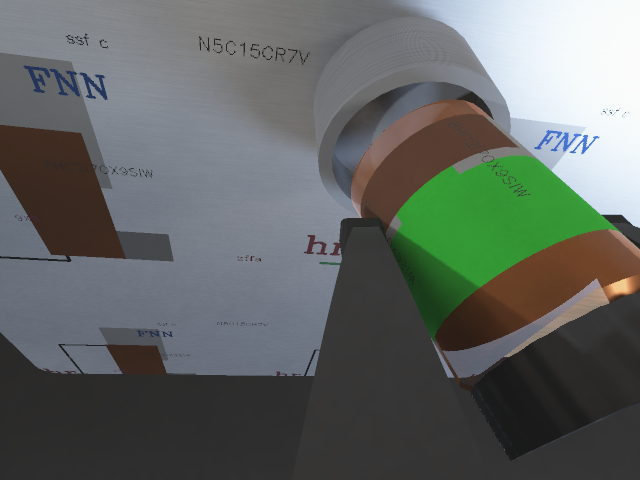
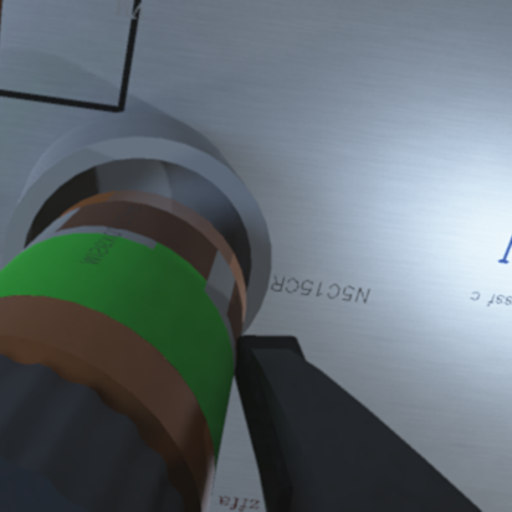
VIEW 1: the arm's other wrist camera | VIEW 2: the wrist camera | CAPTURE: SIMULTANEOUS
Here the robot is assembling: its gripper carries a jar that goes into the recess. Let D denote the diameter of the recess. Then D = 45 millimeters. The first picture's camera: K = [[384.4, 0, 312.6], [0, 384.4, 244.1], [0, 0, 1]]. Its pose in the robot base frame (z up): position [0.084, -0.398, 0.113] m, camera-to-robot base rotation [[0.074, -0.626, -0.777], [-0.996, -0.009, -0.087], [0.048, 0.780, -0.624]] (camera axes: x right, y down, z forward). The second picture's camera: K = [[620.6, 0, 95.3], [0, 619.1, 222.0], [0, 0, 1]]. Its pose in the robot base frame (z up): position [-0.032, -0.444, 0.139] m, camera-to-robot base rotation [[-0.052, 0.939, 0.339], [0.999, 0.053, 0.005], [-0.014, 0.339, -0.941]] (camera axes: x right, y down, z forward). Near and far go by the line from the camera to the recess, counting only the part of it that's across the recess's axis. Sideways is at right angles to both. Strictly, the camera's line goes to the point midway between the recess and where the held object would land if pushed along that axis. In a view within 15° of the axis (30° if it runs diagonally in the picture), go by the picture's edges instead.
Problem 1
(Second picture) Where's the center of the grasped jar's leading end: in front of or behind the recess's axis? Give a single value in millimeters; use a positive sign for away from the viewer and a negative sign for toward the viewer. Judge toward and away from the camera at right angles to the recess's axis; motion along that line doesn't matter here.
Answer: 1.6
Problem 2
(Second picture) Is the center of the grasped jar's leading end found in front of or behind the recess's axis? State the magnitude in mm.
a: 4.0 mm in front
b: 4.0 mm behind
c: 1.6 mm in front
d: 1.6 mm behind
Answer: d
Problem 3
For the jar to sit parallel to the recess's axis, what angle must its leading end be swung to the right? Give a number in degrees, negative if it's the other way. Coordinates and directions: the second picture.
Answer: -17
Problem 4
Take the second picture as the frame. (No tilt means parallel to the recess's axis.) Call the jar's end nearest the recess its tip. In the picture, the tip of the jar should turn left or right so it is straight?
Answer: left
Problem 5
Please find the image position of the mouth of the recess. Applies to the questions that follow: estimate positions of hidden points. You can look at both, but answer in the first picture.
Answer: (411, 157)
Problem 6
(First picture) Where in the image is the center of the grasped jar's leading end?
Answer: (416, 165)
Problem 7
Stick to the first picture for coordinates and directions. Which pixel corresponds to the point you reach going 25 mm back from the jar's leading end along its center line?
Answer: (469, 231)
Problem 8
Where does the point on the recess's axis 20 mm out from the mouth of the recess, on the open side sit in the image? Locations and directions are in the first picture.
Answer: (428, 208)
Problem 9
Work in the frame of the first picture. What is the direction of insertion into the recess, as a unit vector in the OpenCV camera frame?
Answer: [-0.05, -0.78, 0.62]
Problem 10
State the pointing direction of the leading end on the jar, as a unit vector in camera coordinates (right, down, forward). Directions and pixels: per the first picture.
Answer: [-0.33, -0.73, 0.59]
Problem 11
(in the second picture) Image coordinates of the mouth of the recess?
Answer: (136, 269)
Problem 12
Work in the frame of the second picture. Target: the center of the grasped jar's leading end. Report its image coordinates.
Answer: (138, 288)
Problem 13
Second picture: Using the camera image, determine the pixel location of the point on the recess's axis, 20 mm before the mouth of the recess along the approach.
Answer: (142, 318)
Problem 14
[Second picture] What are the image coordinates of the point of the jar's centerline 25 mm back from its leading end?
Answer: (98, 358)
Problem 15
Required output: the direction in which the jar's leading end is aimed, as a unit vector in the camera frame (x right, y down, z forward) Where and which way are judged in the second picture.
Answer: [0.30, -0.33, 0.89]
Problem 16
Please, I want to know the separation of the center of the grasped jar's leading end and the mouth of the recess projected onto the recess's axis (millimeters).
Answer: 5.4
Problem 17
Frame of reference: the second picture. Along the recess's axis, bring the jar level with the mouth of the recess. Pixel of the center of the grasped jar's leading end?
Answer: (136, 276)
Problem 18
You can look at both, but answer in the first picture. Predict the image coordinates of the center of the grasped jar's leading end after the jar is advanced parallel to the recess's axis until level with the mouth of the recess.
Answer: (412, 152)
